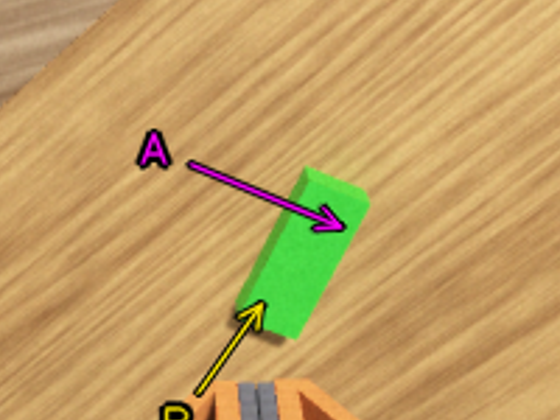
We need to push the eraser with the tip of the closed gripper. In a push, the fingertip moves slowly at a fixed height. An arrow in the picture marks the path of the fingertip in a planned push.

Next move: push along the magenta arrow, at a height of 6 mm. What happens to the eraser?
It slides, and turns clockwise by about 50° (seen from above).
